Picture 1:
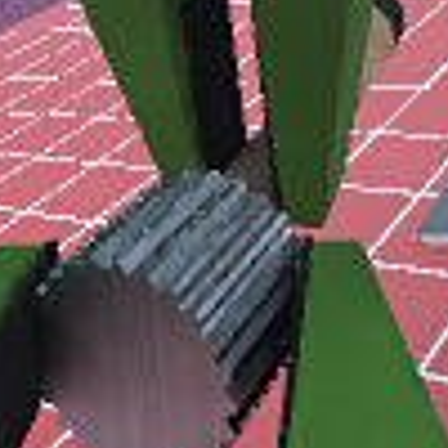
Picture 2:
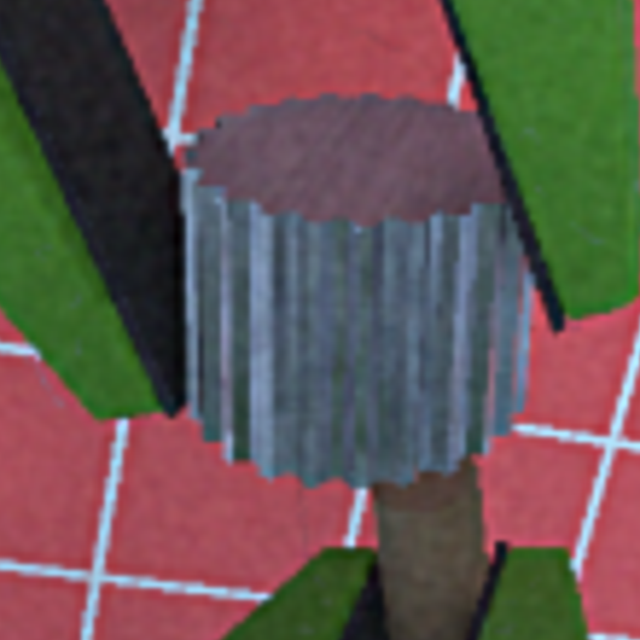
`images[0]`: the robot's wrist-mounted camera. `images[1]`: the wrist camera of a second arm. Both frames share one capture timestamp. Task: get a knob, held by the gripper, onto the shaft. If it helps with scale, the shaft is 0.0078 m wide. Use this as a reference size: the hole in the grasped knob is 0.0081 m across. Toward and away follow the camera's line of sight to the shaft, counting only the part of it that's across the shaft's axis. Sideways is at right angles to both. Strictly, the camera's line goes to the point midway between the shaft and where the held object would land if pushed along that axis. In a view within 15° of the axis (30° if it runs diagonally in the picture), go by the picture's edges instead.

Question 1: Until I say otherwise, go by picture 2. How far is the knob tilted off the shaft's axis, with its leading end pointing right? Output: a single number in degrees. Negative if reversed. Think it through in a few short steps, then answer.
Leading end at (361, 388)
10 mm back along its center line: (365, 257)
If it were straight, that would be at (345, 256)
The difference has a component of 20.0 px right
At about 15.59 px/mm, that's 20.0 / 15.59 = 1.3 mm
Its tail end leans asin(1.3 / 10) = 7° that way, so its leading end points left
So: -7

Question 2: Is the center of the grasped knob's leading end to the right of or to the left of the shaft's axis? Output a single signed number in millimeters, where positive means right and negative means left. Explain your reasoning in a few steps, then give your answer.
Leading end at (361, 388), shaft at (425, 478)
Gap along the axis ≈ 8.3 mm
Pushed straight on, it lands at (374, 490)
Its miss has a component of 51.7 px left
Scale that way ≈ 14.4 px/mm
Offset = 51.7 / 14.4 = 3.6 mm
So: -3.6

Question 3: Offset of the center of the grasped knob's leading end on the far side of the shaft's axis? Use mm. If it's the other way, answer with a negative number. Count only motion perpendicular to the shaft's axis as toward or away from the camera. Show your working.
Picture 2: leading end at (361, 388), shaft at (425, 478)
Picture 1: leading end at (220, 267), shaft at (220, 234)
Let g be the gap along the axis, d the offset away from picture 2's camera, and s the offset to the right in picture 2
s ≈ -3.6 mm
In picture 2 it looks 6.6 mm out along the axis: 0.82 g + 0.57 d + 0.01 s = 6.6
In picture 1 it looks 2.0 mm across the axis (right is positive): 0.78 d - 0.63 s = 2.0
Solving: g = 8.3 mm, d = -0.3 mm
So: -0.3
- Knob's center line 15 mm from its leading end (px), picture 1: (140, 356)
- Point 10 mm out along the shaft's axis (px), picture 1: (185, 284)
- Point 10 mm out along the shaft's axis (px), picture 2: (411, 356)
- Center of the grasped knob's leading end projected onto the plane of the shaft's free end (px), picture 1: (247, 226)
